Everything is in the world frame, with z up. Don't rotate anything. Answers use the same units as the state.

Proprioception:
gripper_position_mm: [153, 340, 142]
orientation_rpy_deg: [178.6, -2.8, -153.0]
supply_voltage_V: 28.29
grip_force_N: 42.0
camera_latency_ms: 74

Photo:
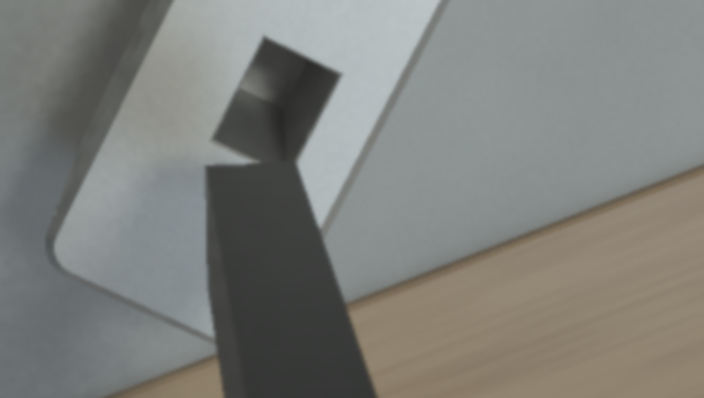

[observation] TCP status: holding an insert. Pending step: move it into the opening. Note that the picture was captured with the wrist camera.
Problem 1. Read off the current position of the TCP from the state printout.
[153, 340, 142]
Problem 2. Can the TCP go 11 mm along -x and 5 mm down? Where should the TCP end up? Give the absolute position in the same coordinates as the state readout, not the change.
[142, 340, 137]
